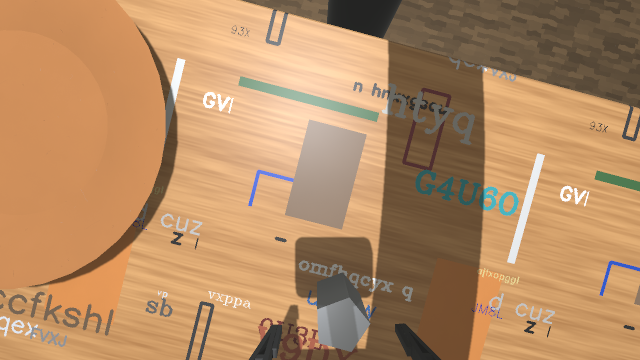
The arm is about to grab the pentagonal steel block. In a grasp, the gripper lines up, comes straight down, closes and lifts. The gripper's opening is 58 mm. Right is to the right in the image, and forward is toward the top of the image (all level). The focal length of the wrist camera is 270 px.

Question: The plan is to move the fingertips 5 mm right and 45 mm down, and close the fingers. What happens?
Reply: It slips out as the fingers close.
